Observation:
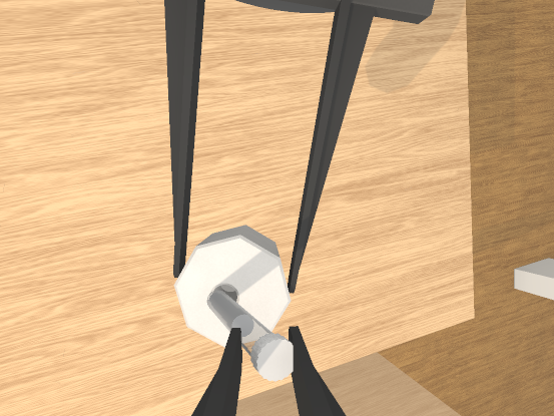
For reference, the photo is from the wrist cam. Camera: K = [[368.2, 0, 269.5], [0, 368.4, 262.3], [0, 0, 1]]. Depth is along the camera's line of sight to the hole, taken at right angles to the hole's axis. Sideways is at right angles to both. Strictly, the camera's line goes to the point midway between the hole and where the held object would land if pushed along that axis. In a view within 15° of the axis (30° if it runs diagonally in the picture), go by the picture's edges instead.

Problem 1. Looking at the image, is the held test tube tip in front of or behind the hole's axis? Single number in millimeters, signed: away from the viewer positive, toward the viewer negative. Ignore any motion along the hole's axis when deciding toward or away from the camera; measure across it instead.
1.9
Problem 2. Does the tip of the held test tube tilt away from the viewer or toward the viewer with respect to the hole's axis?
Away
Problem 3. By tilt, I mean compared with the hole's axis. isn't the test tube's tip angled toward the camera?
no
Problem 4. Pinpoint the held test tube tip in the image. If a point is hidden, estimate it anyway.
(217,300)
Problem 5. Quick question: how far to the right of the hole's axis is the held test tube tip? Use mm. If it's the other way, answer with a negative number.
-2.8
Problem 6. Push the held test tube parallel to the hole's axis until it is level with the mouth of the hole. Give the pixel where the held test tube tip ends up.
(217,299)
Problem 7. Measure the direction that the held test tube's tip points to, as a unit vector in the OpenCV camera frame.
[-0.36, -0.13, 0.92]
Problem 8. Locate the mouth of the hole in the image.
(224,297)
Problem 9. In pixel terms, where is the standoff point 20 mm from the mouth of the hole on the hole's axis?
(219,310)
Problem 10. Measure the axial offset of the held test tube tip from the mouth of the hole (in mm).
1.7
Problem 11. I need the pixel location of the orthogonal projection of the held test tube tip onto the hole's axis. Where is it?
(224,298)
